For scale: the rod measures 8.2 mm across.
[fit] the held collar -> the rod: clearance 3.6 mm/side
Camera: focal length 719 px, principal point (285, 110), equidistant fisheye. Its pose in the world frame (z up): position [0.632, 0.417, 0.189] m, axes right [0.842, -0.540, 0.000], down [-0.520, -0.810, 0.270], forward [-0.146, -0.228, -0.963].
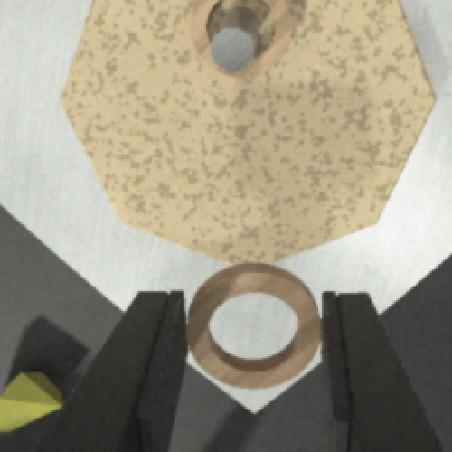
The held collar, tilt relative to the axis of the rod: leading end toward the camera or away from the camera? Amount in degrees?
Away, 5 degrees

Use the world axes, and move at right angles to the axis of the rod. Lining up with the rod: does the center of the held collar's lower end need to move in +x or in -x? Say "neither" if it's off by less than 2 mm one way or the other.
+x

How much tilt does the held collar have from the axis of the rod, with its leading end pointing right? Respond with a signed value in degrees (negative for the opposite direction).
-3

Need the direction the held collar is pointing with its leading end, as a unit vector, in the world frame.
[-0.10, -0.02, -0.99]

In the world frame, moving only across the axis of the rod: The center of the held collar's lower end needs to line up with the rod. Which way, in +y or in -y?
+y

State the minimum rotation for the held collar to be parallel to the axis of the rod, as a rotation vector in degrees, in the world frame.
[1, -6, 0]

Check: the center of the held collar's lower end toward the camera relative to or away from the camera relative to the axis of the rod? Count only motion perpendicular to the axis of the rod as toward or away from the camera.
Away

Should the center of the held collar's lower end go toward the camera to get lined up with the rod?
Yes
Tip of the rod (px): (232, 49)
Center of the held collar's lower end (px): (253, 321)
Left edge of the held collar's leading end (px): (188, 313)
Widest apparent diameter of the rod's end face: 44 px
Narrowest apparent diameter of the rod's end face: 43 px
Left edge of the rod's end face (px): (210, 46)
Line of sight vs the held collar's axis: 28 degrees
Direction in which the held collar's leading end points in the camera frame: [-0.07, -0.20, 0.98]

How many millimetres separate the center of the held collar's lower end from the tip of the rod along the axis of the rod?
Can't tell exactly when looking along the axis: about 14 to 28 mm. A look from the side would help.
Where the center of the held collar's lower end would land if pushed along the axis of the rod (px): (258, 255)
